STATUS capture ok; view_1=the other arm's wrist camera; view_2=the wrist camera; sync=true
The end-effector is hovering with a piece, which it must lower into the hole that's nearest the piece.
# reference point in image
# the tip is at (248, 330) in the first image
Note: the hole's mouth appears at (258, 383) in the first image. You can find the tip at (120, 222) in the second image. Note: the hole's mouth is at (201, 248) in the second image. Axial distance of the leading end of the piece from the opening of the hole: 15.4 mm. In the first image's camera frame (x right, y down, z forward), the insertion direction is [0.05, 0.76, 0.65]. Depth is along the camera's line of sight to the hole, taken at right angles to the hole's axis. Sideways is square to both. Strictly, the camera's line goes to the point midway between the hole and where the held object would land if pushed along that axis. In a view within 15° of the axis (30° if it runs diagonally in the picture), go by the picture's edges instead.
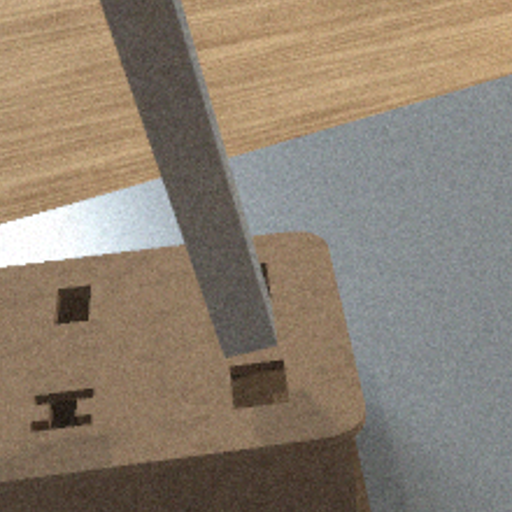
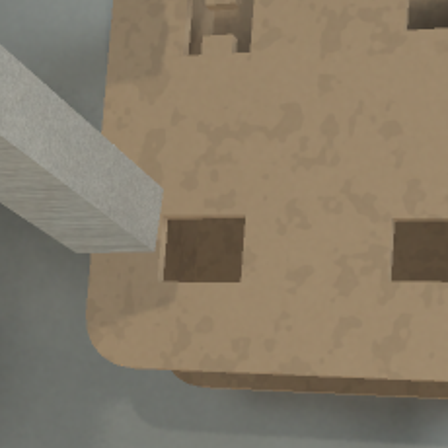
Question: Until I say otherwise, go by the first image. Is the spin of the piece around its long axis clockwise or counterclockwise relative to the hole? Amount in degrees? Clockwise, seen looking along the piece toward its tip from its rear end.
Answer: 0.0°

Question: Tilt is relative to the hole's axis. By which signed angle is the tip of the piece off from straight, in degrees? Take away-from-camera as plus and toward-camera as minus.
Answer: +4.1°

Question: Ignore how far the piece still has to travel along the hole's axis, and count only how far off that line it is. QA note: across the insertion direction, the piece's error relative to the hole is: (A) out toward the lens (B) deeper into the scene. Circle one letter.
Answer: A

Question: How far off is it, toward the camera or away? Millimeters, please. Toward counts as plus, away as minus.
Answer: +6 mm

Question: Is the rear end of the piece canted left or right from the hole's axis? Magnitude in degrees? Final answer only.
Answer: 7.5° left

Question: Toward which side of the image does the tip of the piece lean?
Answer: Right
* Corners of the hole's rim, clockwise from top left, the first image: (229, 366), (283, 359), (289, 401), (233, 409)
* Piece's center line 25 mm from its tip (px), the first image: (208, 204)
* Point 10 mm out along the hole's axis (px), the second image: (175, 233)
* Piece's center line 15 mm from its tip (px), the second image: (63, 178)
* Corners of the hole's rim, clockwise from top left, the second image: (162, 215), (245, 215), (240, 282), (157, 281)
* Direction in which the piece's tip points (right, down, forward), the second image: [0.36, 0.24, 0.90]
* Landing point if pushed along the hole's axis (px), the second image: (164, 246)
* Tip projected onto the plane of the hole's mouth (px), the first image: (259, 403)

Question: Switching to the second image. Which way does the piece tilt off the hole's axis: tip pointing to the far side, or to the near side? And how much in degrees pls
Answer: 7.2° to the near side

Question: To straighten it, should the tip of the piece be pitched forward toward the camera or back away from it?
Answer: The tip should be pitched back away from the camera.
